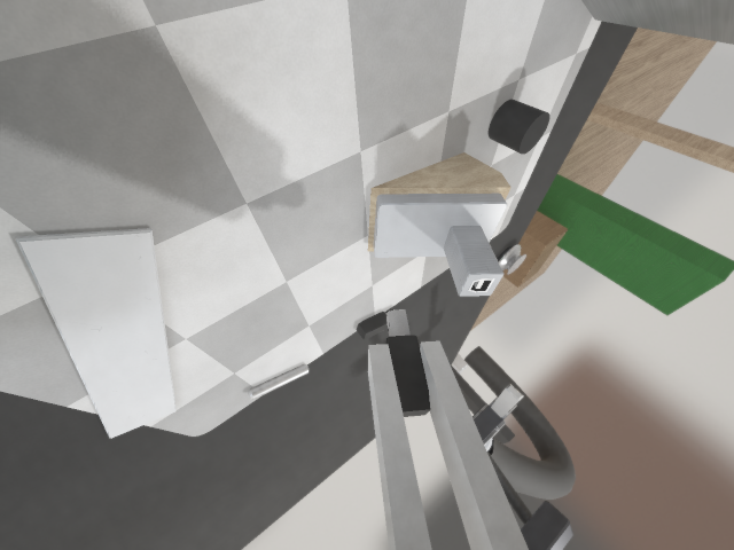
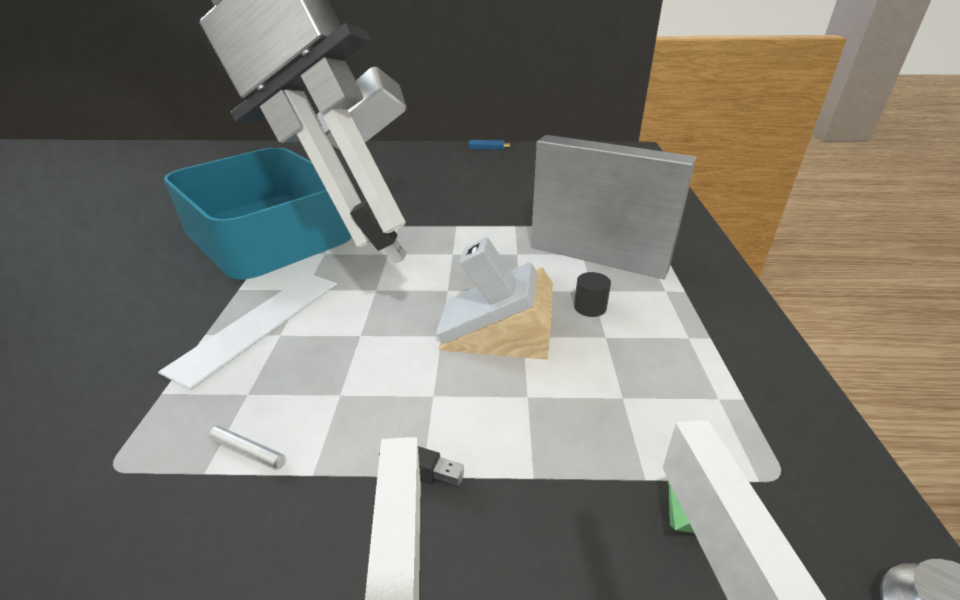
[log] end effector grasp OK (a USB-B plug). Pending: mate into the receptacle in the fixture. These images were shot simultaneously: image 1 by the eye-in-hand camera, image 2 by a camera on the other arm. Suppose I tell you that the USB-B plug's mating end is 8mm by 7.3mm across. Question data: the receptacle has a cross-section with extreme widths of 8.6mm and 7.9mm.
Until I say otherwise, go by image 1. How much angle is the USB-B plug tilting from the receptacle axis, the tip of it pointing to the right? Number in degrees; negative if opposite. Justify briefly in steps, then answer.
Tip at (395, 314)
30 mm back along its center line: (408, 387)
If it were straight, that would be at (405, 386)
The difference has a component of 1.3 px to the right
At about 2.75 px/mm, that's 1.3 / 2.75 = 0.5 mm
Its tail end leans asin(0.5 / 30) = 1° that way, so its tip points to the left
Final answer: -1
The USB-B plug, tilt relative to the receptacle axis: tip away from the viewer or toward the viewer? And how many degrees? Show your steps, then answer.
If it were straight, the USB-B plug would be seen about 59° from end-on
It's seen about 62° from end-on
Its tail end leans 62 - 59 = 3° away from the viewer, so its tip points toward the viewer
Final answer: 3° toward
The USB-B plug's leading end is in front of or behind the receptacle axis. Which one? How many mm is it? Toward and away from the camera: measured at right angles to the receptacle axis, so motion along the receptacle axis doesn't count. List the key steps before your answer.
Image 1: tip at (395, 314), receptacle at (480, 285)
Image 2: tip at (400, 258), receptacle at (473, 249)
Let g be the gap along the axis, d the offset away from image 1's camera, and s the offset to the right in image 1
s ≈ -39.0 mm
In image 1 it looks 0.3 mm out along the axis: 0.84 g + 0.53 d + 0.09 s = 0.3
In image 2 it looks 19.9 mm out along the axis: 0.94 g - 0.34 d - 0.02 s = 19.9
Solving: g = 14.6 mm, d = -15.9 mm
Final answer: 15.9 mm in front
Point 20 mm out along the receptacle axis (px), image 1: (495, 323)
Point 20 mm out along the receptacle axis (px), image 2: (453, 220)
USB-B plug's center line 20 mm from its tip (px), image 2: (379, 232)
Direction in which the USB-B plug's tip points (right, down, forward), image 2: [0.51, 0.71, 0.48]
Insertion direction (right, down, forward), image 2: [0.54, 0.73, 0.42]
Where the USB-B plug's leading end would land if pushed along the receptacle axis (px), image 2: (415, 277)
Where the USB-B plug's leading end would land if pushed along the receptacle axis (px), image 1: (391, 286)
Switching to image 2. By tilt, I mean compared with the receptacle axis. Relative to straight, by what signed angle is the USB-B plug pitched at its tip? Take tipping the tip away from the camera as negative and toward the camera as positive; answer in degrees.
-3°
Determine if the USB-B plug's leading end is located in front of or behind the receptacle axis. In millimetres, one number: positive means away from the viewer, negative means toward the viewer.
20.7
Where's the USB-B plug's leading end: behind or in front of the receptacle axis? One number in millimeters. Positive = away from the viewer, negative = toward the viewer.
20.7
